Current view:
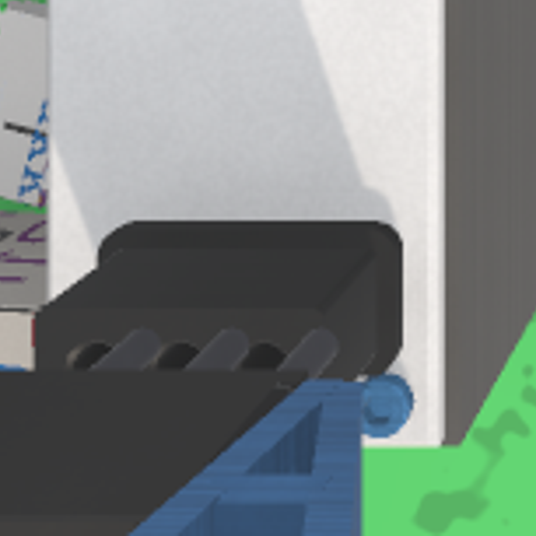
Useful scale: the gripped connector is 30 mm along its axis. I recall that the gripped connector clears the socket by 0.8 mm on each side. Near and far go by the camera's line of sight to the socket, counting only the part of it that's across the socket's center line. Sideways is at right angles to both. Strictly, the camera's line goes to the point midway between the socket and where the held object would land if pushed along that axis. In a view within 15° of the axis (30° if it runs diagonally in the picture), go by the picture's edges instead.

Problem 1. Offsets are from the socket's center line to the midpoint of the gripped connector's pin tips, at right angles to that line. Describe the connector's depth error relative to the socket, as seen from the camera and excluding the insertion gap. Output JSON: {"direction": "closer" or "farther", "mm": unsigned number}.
{"direction": "closer", "mm": 10.8}

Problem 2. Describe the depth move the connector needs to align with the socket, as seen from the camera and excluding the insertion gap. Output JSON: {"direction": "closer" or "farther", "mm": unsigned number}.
{"direction": "farther", "mm": 10.8}
